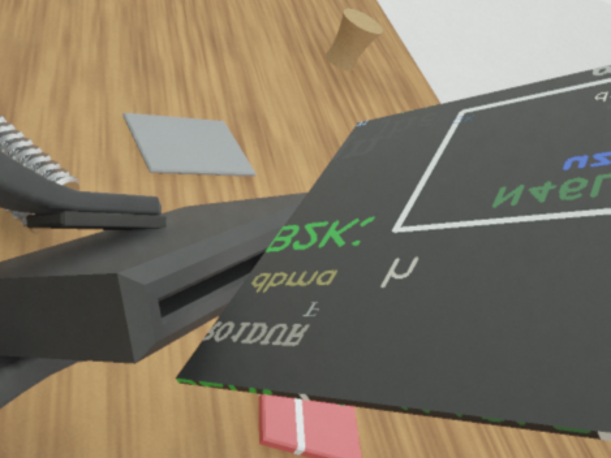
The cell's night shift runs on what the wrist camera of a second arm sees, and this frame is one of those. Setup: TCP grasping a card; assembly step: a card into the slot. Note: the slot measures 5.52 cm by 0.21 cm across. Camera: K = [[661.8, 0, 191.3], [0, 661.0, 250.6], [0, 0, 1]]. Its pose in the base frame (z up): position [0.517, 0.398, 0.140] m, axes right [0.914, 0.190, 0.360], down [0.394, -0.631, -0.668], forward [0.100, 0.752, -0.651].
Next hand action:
Tilt the card's rear end 10.9° away from the camera, pivoting on its tip. Twist it 27.2° clockwise, as seen from its rear end. Shift the card 3.5 mm down in the image and 8.1 mm away from the camera. Then push it straight in.

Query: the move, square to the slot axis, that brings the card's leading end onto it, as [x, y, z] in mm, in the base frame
[6.4, 3.8, -4.6]

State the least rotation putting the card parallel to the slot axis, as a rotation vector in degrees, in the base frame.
[-5, 7, 7]

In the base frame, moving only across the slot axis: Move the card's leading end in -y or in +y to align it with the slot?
+y

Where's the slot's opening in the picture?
(270, 257)

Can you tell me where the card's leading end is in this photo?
(281, 232)

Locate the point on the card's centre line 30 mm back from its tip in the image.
(504, 210)

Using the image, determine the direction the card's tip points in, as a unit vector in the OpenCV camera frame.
[-0.68, 0.06, 0.73]

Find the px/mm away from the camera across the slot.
3.2

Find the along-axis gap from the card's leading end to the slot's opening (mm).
6.5 mm

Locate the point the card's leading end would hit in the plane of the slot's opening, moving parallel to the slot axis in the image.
(241, 235)

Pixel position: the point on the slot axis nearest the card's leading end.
(308, 255)

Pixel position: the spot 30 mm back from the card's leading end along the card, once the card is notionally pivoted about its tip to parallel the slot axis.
(520, 213)
